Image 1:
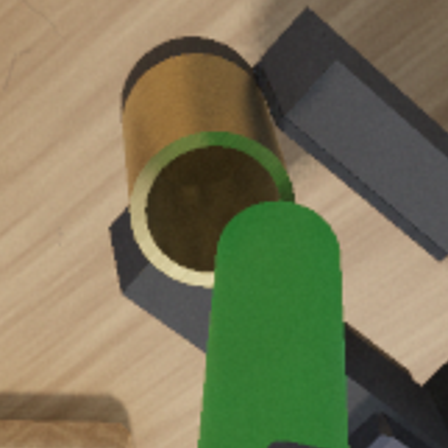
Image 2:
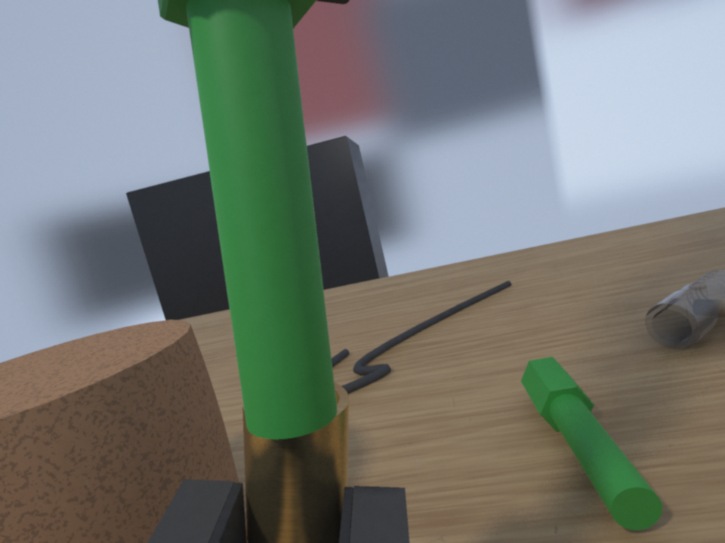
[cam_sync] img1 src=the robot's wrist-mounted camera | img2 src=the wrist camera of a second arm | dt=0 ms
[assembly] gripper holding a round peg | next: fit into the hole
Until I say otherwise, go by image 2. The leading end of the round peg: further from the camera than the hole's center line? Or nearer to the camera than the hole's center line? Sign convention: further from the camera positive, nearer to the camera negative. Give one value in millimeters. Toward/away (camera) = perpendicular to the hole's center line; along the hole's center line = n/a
-9
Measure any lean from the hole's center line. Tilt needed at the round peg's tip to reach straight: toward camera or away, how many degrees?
Away, 5°
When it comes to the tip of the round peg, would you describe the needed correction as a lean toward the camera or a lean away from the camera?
Away
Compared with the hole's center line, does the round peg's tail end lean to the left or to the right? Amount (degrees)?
left, 6°
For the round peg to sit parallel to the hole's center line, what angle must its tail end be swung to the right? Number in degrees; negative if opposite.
+6
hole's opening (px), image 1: [213, 211]
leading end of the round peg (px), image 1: [278, 258]
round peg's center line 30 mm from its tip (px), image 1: [274, 411]
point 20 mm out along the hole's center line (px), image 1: [230, 294]
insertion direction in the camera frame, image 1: [-0.13, -0.53, 0.83]
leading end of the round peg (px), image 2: [292, 416]
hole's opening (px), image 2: [296, 398]
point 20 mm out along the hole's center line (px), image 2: [295, 283]
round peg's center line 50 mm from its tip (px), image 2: [247, 68]
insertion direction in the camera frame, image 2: [-0.02, 0.98, 0.20]
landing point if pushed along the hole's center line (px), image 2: [292, 425]
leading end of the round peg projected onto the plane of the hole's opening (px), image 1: [277, 252]
